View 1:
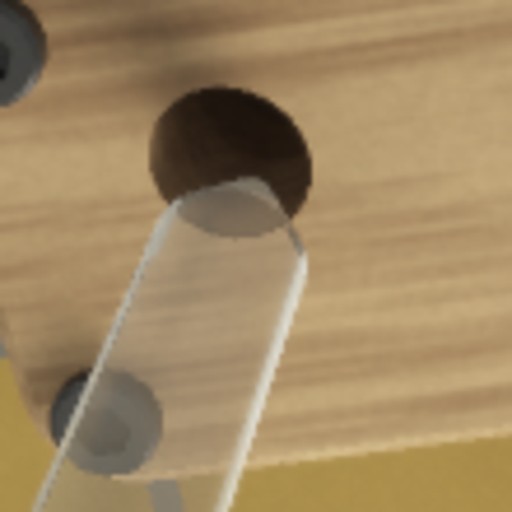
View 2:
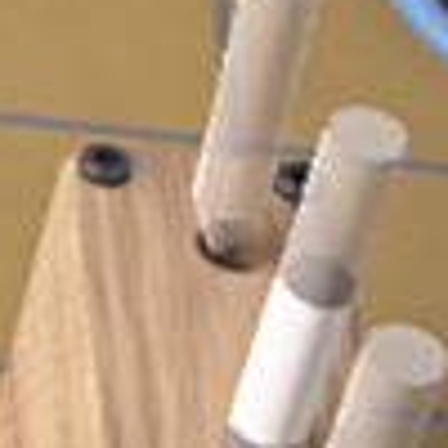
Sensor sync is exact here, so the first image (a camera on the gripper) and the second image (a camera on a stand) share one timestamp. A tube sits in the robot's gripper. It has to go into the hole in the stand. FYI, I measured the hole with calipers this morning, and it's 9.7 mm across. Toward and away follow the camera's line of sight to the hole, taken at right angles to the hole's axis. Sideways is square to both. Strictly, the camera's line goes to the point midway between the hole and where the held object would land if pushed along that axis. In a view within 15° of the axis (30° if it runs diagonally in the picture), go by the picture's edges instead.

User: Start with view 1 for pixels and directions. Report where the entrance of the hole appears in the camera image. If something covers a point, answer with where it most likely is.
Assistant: (230, 163)

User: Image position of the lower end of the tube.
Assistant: (253, 194)

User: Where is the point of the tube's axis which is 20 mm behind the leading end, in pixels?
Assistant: (188, 362)

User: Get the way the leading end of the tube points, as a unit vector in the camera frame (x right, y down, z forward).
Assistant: [0.01, -0.58, 0.82]

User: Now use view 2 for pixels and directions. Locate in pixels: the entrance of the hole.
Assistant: (233, 246)

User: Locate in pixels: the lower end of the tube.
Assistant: (218, 248)

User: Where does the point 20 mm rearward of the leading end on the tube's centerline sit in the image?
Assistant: (247, 129)

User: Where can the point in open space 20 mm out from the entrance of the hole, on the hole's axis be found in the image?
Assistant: (270, 128)

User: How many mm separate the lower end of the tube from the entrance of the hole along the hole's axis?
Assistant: 0 mm

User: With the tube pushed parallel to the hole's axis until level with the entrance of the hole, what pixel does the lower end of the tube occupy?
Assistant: (217, 249)

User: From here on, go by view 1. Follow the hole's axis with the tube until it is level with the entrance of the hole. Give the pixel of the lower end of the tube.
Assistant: (253, 193)

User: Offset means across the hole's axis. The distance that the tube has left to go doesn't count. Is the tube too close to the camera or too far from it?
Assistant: Too far

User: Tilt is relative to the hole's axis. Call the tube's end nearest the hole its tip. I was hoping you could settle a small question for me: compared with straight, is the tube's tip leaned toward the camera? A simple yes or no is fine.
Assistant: Yes

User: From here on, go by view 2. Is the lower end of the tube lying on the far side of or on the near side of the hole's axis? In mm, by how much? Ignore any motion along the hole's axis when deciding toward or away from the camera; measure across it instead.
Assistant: Near side, 1 mm
